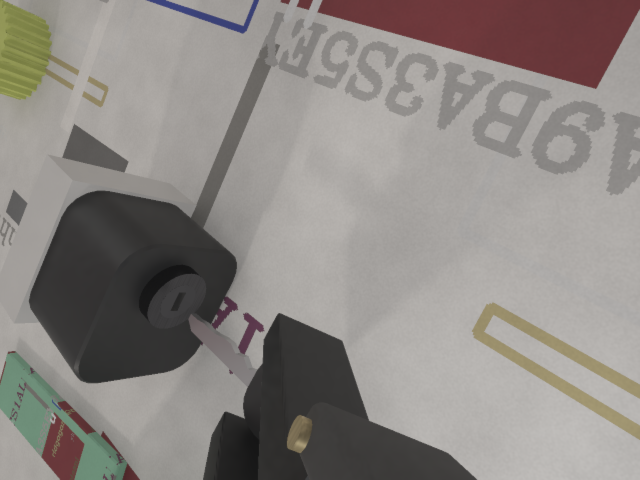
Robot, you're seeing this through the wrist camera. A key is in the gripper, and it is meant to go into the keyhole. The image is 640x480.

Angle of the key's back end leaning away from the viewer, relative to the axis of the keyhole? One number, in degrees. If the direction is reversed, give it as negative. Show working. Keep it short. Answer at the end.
Leading end at (192,316)
30 mm back along its center line: (257,380)
If it were straight, that would be at (254,380)
The difference has a component of 2.2 px away from the viewer
At about 1.63 px/mm, that's 2.2 / 1.63 = 1.3 mm
Its back end leans asin(1.3 / 30) = 2° that way, so its leading end points toward the viewer
=> 2
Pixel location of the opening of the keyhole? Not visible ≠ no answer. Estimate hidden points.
(178,301)
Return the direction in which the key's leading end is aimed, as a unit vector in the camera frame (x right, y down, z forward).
[-0.72, -0.51, 0.47]
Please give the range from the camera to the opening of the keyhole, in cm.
16.1 cm
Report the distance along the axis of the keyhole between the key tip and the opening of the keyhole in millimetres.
8.3 mm
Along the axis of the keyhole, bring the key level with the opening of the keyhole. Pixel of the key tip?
(177,300)
